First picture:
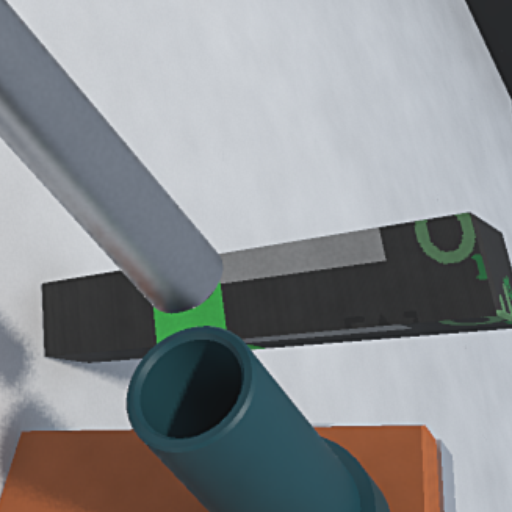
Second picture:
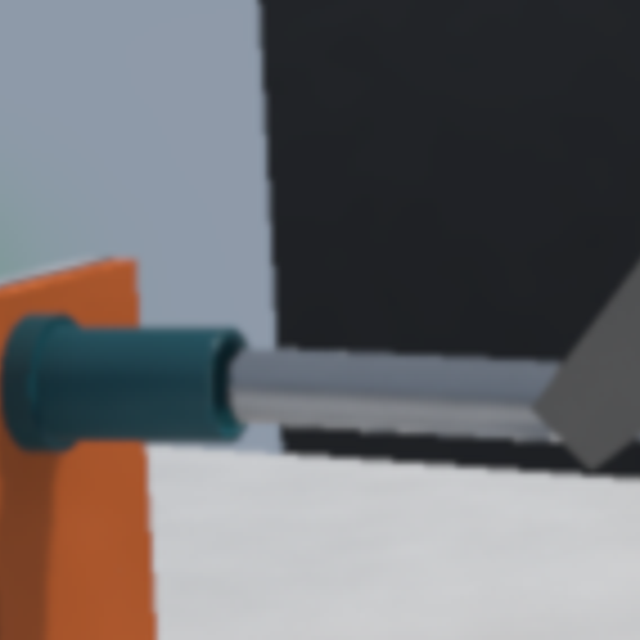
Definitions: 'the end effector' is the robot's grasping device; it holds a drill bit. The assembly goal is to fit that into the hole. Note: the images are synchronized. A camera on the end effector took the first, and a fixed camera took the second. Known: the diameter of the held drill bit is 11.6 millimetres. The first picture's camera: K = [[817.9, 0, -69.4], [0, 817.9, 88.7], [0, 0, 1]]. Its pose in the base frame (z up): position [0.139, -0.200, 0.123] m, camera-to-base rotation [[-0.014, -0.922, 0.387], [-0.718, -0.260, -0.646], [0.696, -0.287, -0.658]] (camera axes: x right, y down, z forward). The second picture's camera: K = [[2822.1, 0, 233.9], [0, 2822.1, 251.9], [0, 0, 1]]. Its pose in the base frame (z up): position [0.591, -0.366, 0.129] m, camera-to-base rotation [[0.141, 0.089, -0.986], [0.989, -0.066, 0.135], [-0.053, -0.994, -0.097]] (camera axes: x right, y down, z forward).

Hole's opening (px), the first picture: [186, 383]
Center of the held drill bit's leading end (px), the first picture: [189, 283]
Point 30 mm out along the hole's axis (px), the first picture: [61, 240]
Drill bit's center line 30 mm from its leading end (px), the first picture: [62, 138]
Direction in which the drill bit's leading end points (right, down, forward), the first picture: [0.64, 0.70, 0.32]
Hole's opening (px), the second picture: [232, 385]
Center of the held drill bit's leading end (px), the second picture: [239, 384]
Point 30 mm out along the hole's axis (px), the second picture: [407, 387]
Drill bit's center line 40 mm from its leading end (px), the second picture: [481, 397]
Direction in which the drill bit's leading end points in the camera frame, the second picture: [-0.91, -0.03, 0.40]
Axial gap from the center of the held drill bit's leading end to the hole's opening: 6 mm
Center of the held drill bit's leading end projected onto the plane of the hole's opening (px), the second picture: [202, 384]
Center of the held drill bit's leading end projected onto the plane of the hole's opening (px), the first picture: [211, 311]

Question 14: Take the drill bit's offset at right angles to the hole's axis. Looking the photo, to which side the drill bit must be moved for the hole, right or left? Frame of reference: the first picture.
Left

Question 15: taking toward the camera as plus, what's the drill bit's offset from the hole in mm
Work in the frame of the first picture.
-7 mm

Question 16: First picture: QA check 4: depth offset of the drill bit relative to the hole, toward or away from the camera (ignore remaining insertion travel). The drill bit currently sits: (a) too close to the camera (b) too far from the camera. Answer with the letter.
b

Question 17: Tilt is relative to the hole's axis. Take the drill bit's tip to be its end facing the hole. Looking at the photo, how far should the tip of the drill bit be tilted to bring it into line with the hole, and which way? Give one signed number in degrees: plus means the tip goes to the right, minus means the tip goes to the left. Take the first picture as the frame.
-2°

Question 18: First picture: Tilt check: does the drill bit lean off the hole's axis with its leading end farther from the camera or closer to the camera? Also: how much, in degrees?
Closer, 1 degree

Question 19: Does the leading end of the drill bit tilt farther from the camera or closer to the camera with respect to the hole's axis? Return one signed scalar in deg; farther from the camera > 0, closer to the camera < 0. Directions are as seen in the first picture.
-1
